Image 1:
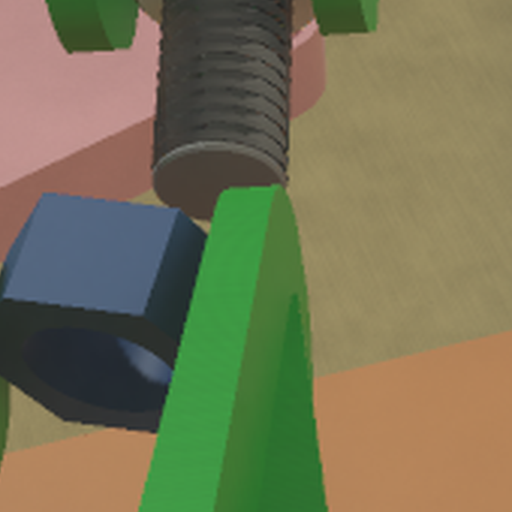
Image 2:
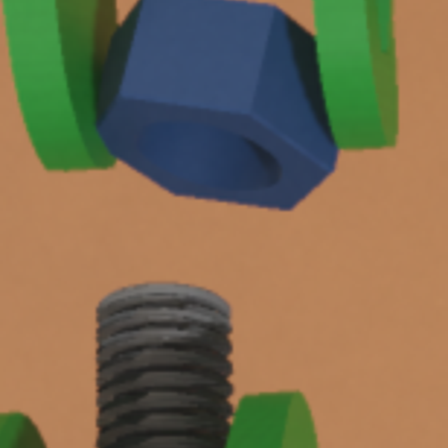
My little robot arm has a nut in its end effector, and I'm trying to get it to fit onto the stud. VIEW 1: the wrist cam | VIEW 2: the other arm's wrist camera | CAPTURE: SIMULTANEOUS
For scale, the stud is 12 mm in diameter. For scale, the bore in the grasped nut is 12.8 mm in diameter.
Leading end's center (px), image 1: [137, 265]
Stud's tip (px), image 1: [219, 187]
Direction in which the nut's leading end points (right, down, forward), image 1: [0.16, -0.82, 0.55]
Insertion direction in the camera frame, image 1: [-0.07, -0.82, 0.56]
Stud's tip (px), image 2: [164, 307]
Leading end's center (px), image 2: [209, 156]
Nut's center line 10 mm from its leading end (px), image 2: [233, 54]
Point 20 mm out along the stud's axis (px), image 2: [162, 101]
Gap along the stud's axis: 11.4 mm
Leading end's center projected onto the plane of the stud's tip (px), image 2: [210, 277]
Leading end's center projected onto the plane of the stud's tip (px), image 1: [145, 154]
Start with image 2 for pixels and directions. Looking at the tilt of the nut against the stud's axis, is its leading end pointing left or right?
Left
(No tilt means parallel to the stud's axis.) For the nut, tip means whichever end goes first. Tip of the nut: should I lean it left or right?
Right.
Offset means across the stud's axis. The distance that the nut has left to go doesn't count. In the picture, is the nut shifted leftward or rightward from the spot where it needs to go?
It's shifted rightward.
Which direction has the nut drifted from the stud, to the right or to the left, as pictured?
It has drifted to the right.
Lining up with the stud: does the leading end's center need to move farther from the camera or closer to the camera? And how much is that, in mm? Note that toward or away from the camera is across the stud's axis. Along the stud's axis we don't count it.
Farther, 6.5 mm
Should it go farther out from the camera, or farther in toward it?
Farther out from the camera, 6.5 mm.
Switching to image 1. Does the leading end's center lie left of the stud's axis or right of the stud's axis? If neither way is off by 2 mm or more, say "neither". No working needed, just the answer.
Left
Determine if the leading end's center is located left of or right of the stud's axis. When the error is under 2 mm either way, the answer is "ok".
Left
